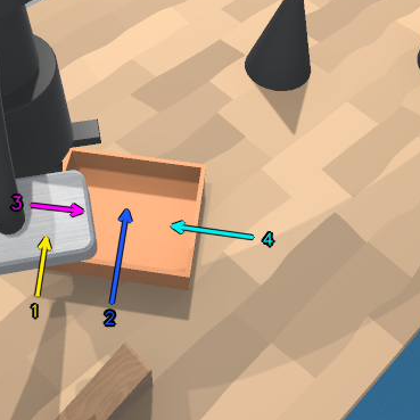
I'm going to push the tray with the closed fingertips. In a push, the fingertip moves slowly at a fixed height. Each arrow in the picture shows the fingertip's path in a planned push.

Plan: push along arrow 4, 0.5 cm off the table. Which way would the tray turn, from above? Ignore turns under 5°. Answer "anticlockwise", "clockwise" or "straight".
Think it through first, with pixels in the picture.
The push goes from [252, 237] to [173, 226].
In the picture, it goes mostly left.
The center of mass is at [126, 217].
The push's line passes through the center of mass.
Pushing left, through the center of mass, slides it with almost no turn.
Answer: straight
